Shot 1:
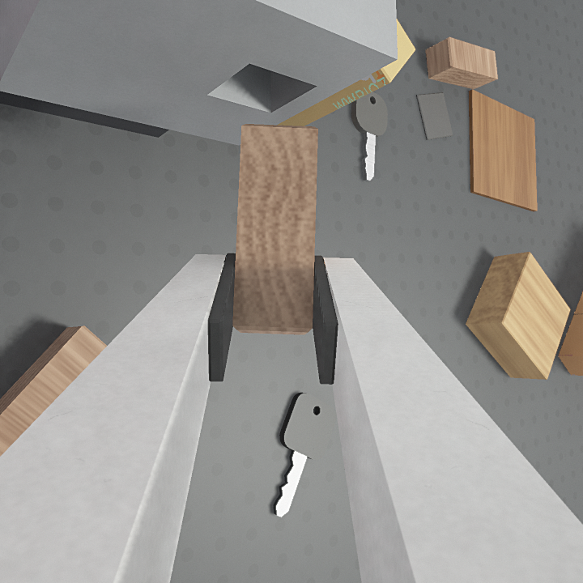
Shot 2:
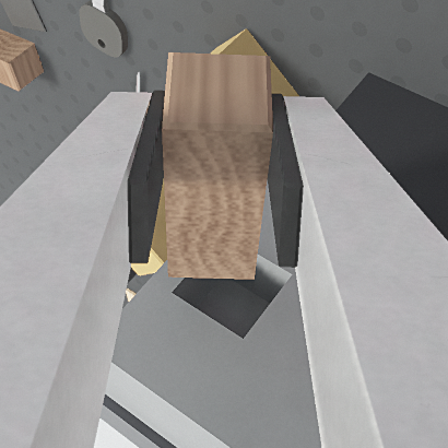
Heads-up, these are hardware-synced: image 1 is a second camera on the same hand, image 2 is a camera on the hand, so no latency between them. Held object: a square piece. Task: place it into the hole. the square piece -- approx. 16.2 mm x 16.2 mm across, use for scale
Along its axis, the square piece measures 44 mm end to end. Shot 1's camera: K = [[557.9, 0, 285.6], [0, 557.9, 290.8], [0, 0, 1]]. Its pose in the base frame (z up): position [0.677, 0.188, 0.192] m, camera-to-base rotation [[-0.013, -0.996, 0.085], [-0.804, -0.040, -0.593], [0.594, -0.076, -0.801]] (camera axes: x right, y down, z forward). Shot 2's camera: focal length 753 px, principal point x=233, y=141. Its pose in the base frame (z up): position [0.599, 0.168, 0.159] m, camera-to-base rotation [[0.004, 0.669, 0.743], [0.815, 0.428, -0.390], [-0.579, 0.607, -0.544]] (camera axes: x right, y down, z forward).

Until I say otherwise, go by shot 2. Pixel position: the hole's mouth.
x=232, y=283
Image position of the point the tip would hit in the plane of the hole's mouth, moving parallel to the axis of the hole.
x=213, y=271
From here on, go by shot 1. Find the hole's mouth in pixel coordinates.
x=261, y=90
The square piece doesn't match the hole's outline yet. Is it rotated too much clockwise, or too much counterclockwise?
It's rotated too much counterclockwise.
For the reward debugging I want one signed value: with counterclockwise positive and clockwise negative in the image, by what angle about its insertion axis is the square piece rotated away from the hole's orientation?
35°
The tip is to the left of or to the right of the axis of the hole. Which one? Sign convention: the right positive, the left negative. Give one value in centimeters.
0.4
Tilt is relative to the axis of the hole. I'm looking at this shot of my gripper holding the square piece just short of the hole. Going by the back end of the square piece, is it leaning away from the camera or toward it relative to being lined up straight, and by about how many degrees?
Toward the camera, 2°
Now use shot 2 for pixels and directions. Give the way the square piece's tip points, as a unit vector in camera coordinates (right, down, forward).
[-0.04, 0.65, 0.76]
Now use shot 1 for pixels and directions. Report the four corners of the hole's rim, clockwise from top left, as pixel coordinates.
x=207, y=94, x=249, y=63, x=317, y=86, x=271, y=112
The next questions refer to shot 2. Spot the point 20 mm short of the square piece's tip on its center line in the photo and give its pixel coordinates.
x=214, y=182
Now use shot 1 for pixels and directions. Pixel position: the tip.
x=279, y=138
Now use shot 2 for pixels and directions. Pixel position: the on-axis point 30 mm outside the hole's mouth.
x=231, y=191
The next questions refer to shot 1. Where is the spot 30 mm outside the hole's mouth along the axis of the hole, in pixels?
x=262, y=224
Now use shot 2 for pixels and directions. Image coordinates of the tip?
x=212, y=243
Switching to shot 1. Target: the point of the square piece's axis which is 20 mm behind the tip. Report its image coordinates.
x=276, y=225
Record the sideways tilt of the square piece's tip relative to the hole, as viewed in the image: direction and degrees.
Right, 3°
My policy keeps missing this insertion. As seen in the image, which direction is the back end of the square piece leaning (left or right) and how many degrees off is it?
Left, 3 degrees
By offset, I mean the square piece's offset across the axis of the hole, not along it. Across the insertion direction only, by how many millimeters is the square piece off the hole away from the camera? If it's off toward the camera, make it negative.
+3 mm
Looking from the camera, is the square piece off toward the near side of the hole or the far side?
Far side
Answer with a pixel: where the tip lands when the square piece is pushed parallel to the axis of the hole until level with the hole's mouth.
x=279, y=96
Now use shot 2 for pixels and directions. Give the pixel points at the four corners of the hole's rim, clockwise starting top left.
x=222, y=233, x=292, y=274, x=243, y=338, x=171, y=292
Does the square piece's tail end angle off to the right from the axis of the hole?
Yes
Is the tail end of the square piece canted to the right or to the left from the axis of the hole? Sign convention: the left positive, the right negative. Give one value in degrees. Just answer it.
-3
